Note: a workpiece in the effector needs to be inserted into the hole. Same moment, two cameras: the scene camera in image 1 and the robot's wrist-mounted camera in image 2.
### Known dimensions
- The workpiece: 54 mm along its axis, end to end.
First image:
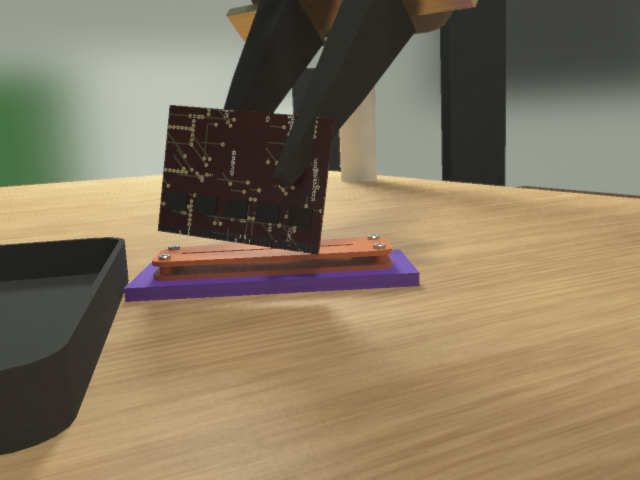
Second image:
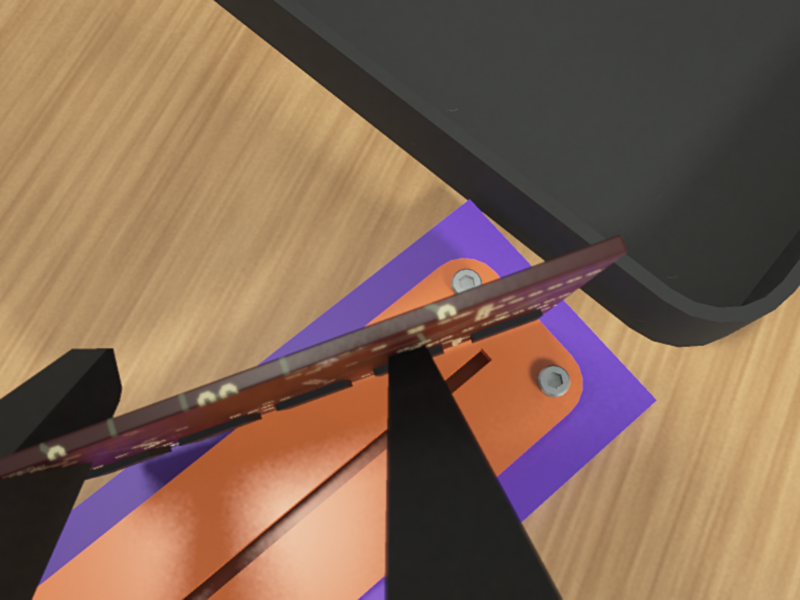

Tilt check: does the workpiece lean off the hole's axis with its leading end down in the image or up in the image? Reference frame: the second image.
up

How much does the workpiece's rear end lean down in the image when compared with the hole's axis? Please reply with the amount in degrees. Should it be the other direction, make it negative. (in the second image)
9.8

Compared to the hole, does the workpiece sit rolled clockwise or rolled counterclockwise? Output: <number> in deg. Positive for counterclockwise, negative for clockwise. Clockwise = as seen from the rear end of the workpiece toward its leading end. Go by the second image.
-20.5

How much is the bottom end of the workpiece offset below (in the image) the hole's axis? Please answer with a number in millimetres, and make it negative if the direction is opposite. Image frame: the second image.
-17.2

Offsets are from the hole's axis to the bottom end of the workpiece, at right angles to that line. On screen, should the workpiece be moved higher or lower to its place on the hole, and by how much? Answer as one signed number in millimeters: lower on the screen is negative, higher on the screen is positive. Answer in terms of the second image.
-17.2 mm

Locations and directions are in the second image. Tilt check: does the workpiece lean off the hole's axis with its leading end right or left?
right

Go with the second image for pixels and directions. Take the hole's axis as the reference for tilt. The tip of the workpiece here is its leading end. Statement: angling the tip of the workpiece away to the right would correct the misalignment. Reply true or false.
false

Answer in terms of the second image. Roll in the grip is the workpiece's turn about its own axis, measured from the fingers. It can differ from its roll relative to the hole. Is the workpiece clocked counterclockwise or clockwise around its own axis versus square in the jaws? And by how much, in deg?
counterclockwise, 18.5°

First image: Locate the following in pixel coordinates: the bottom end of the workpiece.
(235, 242)

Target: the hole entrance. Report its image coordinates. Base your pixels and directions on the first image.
(267, 248)

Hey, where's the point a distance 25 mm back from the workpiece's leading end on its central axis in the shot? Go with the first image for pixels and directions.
(241, 182)

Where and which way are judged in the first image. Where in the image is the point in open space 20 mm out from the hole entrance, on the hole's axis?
(265, 203)

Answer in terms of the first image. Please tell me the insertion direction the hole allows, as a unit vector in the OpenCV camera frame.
[0.05, 0.98, 0.17]

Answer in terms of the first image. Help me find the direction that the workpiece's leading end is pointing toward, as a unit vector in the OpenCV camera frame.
[-0.11, 0.99, 0.08]

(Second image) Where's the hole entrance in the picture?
(312, 500)

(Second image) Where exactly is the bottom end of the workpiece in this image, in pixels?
(325, 386)

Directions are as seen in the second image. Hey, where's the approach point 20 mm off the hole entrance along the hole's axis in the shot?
(294, 497)

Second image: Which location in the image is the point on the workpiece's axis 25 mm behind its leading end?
(290, 388)

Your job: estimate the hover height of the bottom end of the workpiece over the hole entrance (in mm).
5.6 mm

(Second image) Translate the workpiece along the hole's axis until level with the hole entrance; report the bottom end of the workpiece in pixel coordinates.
(329, 392)

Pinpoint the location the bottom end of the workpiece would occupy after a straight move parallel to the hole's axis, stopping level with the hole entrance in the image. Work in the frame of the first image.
(236, 255)
